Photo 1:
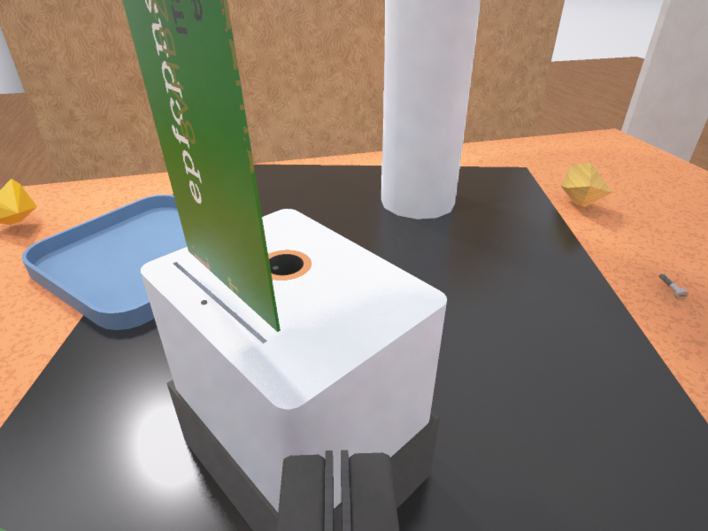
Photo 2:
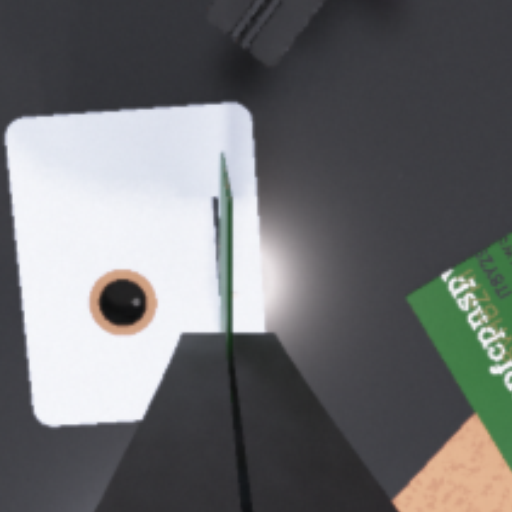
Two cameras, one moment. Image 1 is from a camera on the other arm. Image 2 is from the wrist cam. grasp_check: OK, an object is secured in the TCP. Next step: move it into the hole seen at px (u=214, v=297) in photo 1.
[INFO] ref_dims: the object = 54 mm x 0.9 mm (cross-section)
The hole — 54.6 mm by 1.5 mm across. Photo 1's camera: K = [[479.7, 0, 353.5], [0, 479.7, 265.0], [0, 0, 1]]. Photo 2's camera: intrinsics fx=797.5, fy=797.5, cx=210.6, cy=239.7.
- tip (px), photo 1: (228, 286)
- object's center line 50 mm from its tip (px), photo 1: (188, 106)
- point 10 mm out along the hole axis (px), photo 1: (209, 271)
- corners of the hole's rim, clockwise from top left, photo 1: (173, 264), (177, 262), (265, 339), (261, 341)
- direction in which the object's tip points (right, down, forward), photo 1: [0.04, 0.85, 0.53]
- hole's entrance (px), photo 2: (221, 296)
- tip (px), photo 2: (221, 257)
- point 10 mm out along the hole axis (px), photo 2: (221, 303)
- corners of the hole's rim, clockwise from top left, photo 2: (212, 199), (217, 199), (231, 389), (225, 390)
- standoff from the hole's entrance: 11.7 mm
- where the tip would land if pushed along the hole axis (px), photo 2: (221, 250)
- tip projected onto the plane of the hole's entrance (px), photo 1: (234, 317)

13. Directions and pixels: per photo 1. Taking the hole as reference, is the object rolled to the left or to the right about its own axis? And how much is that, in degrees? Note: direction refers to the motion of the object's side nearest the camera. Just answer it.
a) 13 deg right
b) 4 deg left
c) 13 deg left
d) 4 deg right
b

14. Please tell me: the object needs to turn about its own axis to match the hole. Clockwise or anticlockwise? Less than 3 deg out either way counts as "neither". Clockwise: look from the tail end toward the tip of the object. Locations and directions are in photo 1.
anticlockwise

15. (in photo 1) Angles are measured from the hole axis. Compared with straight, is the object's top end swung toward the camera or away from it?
The top end is swung away from the camera.

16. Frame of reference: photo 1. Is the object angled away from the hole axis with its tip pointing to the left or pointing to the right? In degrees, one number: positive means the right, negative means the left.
2

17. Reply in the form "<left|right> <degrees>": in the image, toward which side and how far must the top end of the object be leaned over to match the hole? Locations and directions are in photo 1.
right 2

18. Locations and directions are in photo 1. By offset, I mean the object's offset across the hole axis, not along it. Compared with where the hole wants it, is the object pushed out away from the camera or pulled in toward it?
Pulled in

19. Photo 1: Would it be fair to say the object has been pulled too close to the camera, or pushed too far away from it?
pulled

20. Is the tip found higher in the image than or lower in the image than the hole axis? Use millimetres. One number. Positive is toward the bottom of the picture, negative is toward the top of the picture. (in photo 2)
-12.5

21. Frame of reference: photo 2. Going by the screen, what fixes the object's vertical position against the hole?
Bring it lower
